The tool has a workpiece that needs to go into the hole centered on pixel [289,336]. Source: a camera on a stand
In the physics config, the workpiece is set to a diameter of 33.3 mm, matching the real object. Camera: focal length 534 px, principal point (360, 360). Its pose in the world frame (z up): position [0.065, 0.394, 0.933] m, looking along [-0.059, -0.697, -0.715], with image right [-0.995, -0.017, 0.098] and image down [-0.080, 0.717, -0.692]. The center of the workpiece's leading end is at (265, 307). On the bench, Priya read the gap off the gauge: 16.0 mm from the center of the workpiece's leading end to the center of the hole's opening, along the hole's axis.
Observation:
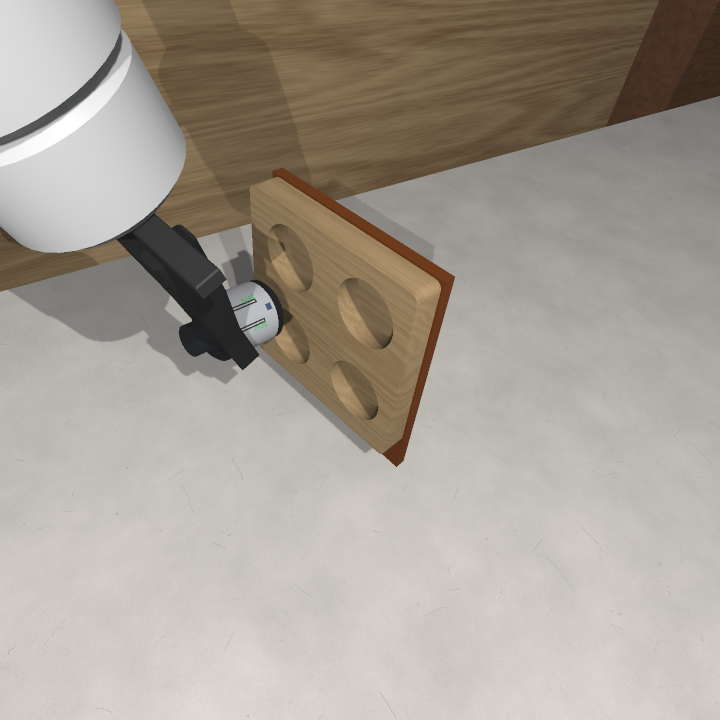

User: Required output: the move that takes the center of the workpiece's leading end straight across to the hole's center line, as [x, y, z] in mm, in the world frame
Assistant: [-0.8, 0.8, -30.0]
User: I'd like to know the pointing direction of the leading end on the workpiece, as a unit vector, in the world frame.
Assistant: [-0.65, -0.75, -0.12]
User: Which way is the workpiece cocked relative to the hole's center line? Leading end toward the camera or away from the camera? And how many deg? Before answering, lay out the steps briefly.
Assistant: Leading end at (265, 307)
30 mm back along its center line: (220, 327)
If it were straight, that would be at (218, 331)
The difference has a component of 2.9 px toward the camera
At about 0.72 px/mm, that's 2.9 / 0.72 = 4.0 mm
Its back end leans asin(4.0 / 30) = 8° that way, so its leading end points away from the camera
Answer: 8 degrees away
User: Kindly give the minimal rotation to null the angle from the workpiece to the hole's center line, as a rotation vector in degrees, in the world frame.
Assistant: [-5, 5, -3]
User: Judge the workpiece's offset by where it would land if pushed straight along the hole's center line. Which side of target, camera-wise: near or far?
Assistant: Near.
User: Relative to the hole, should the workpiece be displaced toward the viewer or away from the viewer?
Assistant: Away from the viewer
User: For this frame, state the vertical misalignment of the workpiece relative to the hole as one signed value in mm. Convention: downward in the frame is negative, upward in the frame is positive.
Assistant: +20.6 mm
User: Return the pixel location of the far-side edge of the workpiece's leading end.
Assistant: (252, 315)
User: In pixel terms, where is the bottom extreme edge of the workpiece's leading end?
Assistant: (277, 331)
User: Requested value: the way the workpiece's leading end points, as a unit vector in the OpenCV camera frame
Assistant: [0.65, -0.40, 0.65]
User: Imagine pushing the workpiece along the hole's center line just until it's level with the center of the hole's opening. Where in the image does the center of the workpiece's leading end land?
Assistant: (288, 296)
